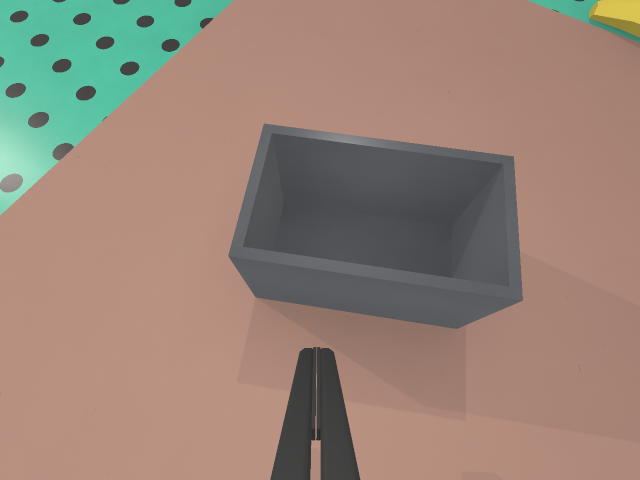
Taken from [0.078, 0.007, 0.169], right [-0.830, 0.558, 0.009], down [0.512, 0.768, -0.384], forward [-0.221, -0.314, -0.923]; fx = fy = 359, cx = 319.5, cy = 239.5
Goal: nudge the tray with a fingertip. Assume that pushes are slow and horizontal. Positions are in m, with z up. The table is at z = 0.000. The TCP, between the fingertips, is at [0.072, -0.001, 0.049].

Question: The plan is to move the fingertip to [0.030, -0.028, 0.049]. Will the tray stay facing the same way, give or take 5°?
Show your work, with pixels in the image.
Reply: The push goes from [316, 352] to [371, 222].
In the image, it goes mostly up.
The center of mass is at [367, 239]. Projected to the push's height, it's at [376, 213].
The push's line passes through the center of mass.
Pushing up, through the center of mass, slides it with almost no turn.
Answer: Yes
